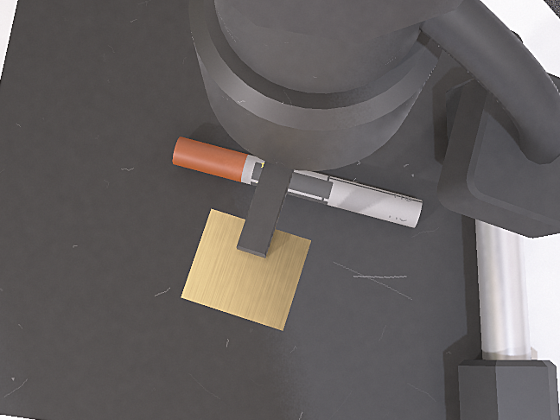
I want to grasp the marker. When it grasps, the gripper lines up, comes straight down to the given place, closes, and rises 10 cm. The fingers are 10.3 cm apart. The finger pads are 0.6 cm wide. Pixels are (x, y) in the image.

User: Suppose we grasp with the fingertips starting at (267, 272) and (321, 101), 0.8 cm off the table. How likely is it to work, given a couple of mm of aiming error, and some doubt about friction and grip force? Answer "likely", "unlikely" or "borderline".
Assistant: likely
